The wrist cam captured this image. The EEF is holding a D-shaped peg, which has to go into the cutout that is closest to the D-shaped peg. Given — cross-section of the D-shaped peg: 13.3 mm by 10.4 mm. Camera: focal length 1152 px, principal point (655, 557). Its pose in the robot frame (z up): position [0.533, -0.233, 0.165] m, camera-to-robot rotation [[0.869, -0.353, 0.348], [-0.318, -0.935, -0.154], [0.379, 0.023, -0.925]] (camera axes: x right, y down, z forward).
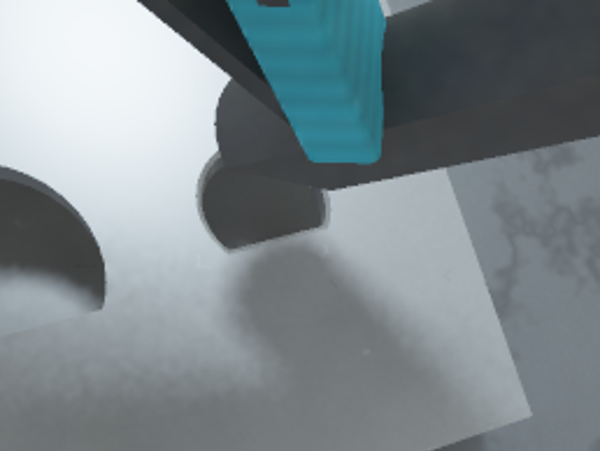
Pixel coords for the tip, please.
(281, 139)

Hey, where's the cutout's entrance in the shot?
(264, 203)

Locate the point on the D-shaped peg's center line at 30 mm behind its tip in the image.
(483, 84)

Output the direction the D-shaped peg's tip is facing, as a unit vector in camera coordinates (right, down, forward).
[-0.74, -0.10, 0.67]

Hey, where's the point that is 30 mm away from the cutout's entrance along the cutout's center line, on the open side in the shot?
(286, 115)

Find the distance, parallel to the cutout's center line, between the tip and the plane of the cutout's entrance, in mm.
23.5 mm

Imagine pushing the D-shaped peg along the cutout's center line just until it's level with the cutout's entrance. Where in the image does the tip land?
(265, 204)

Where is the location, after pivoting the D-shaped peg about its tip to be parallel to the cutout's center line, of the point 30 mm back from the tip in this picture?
(314, 6)

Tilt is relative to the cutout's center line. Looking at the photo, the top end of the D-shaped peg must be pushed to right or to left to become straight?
left

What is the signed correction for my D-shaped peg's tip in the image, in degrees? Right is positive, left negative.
26°

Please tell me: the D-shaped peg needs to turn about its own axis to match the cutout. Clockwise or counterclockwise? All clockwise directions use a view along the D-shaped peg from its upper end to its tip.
counterclockwise

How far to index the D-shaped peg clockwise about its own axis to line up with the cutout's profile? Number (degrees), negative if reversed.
-19

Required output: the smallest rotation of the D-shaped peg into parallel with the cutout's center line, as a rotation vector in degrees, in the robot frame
[-13, -22, 0]

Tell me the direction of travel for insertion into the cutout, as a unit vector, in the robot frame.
[0.00, 0.00, -1.00]

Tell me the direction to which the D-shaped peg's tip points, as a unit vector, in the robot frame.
[-0.38, 0.23, -0.90]

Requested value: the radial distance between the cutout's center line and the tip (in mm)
0.1 mm
